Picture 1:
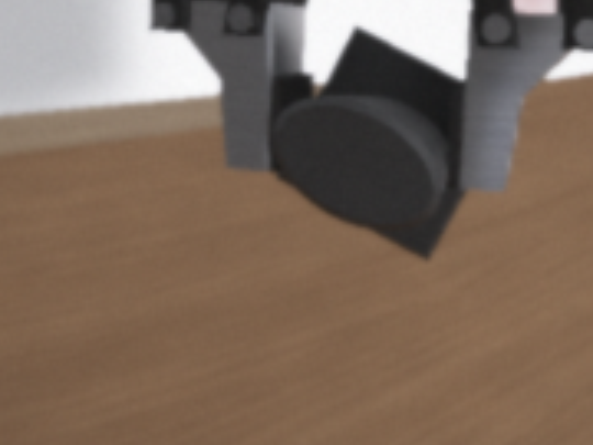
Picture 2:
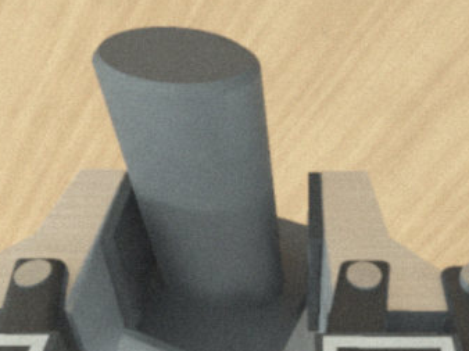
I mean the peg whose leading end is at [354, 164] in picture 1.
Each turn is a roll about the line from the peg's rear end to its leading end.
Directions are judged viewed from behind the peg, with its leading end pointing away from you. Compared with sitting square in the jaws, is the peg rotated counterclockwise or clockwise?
Counterclockwise

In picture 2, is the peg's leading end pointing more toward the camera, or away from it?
Toward

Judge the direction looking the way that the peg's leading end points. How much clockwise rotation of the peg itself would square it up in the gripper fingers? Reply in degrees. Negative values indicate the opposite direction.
24
